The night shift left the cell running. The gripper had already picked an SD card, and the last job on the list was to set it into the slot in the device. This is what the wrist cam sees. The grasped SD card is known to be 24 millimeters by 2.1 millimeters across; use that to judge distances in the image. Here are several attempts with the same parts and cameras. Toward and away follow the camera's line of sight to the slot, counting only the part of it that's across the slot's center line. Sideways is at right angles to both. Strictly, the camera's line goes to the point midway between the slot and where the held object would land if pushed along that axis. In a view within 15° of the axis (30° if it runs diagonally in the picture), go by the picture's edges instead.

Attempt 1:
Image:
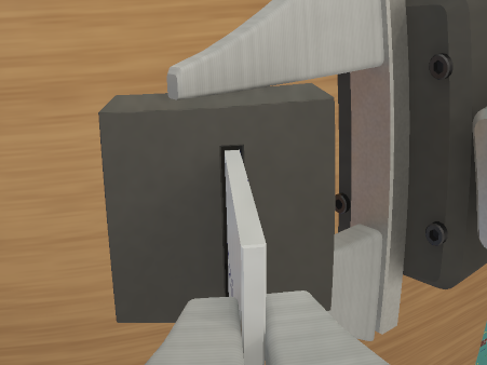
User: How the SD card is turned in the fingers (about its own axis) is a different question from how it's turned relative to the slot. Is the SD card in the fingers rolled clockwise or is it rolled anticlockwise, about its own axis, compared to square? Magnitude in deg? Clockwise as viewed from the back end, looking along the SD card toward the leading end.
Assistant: 0°

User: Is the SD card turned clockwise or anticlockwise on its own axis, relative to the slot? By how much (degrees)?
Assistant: 0°

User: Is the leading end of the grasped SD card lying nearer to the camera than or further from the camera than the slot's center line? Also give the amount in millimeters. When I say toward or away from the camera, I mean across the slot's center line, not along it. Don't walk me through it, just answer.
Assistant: 0.0 mm

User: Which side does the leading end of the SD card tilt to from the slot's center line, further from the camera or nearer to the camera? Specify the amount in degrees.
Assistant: 0°

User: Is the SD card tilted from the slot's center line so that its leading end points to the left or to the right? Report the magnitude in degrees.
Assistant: 0°

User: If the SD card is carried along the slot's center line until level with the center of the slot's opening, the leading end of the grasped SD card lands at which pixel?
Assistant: (234, 227)

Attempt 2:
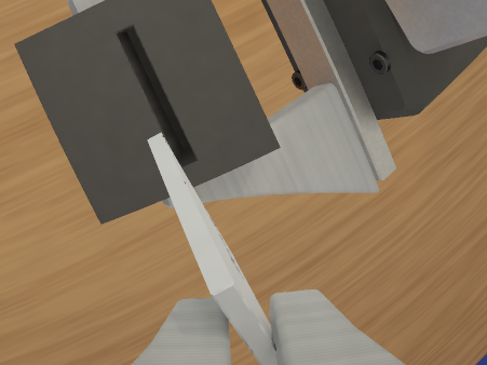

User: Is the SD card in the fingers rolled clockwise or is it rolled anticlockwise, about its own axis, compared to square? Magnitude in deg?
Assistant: 23° anticlockwise

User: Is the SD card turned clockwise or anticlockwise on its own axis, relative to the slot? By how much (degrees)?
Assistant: 2° anticlockwise

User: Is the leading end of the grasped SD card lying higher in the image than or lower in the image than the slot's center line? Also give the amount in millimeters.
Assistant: 12.7 mm lower

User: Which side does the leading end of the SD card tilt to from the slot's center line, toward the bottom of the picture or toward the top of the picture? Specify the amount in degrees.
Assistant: 11° up

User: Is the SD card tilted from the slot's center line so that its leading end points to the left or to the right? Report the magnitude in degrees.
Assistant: 15° left

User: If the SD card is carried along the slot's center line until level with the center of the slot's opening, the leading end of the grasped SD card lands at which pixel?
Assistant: (193, 172)

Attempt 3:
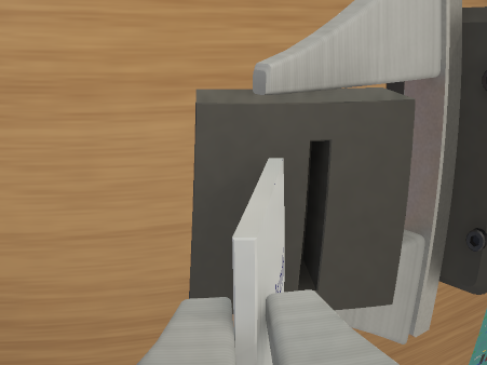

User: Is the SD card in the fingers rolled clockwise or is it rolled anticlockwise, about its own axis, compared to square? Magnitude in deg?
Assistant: 0°

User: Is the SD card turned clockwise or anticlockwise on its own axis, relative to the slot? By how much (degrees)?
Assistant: 4° anticlockwise

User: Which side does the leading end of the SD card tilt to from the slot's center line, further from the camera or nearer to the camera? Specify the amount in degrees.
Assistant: 7° further

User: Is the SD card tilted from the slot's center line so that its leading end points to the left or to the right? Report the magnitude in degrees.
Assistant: 11° right

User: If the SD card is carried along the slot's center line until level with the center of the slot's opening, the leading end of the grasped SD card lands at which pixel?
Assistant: (274, 229)

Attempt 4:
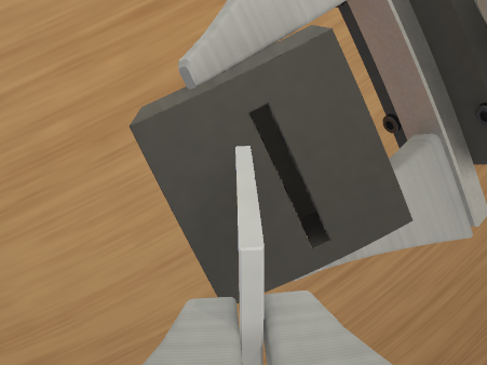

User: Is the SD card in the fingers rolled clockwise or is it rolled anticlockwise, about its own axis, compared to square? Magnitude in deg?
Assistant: 0°

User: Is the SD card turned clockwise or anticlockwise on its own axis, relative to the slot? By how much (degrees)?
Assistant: 22° clockwise

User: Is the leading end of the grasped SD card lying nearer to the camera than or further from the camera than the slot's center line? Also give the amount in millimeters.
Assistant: 2.6 mm further

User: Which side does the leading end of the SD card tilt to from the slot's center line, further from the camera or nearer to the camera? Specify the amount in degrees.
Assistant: 0°

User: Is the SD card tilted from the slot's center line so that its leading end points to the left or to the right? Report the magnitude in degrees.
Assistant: 2° right

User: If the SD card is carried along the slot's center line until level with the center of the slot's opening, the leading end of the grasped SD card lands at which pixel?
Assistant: (243, 212)

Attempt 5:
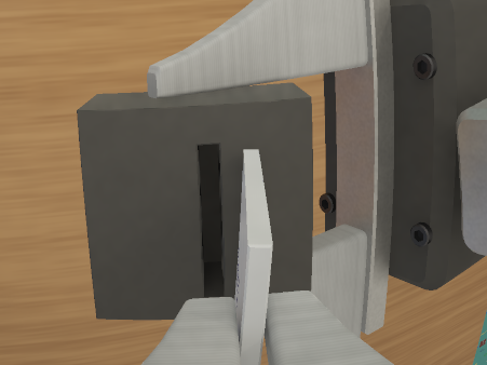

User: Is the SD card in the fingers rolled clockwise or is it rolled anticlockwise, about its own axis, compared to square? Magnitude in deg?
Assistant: 4° clockwise

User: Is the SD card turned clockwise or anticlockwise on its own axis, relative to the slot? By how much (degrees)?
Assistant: 4° clockwise

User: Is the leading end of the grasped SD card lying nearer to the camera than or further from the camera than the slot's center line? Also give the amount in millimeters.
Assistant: 0.8 mm further

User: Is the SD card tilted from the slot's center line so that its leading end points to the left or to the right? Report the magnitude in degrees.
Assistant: 4° right

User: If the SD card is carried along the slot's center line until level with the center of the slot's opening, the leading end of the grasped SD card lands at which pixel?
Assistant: (246, 225)

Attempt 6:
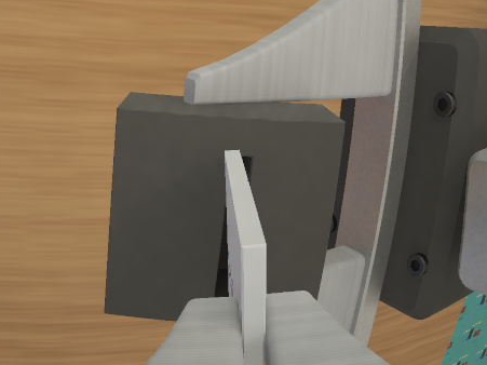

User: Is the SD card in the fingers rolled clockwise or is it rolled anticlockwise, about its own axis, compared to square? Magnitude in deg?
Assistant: 0°

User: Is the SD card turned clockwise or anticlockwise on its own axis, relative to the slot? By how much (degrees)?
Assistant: 8° anticlockwise

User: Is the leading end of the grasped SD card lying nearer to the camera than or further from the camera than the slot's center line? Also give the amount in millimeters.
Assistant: 2.0 mm nearer

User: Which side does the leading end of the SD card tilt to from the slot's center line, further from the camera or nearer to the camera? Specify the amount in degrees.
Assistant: 0°

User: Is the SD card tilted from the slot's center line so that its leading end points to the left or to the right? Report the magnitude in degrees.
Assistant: 0°

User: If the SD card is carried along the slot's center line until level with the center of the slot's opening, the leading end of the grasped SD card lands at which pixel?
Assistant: (233, 222)

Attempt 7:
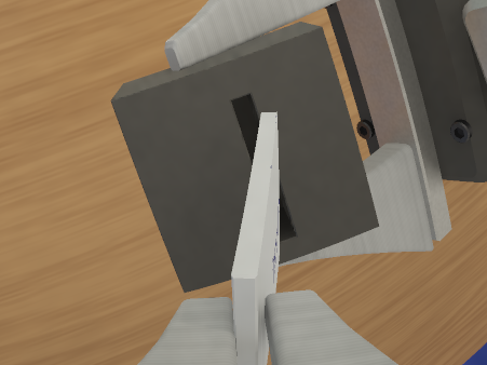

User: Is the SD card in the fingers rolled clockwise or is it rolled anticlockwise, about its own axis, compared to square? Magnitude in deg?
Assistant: 2° anticlockwise

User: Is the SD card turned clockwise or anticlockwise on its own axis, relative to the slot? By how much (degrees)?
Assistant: 15° clockwise

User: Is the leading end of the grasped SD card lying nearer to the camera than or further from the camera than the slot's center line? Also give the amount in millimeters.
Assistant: 0.2 mm further

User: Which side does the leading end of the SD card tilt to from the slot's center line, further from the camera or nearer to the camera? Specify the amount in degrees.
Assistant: 7° nearer

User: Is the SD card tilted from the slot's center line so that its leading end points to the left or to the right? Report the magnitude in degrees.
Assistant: 15° right

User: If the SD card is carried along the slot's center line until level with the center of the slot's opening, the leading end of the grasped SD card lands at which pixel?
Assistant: (265, 173)

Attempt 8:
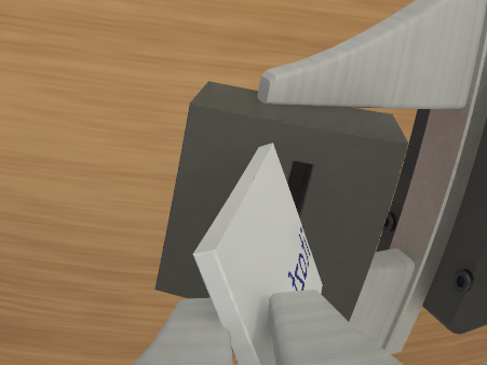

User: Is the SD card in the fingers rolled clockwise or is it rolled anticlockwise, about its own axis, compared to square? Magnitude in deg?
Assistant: 18° anticlockwise

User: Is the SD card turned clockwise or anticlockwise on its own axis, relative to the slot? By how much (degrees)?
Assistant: 31° anticlockwise

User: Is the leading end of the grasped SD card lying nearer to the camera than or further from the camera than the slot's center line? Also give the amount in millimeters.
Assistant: 5.5 mm nearer

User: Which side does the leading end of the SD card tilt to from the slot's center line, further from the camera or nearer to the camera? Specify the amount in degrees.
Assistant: 1° further

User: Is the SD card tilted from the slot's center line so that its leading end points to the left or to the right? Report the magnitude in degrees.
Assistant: 5° right

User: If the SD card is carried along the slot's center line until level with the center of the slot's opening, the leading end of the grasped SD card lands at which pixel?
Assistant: (293, 204)
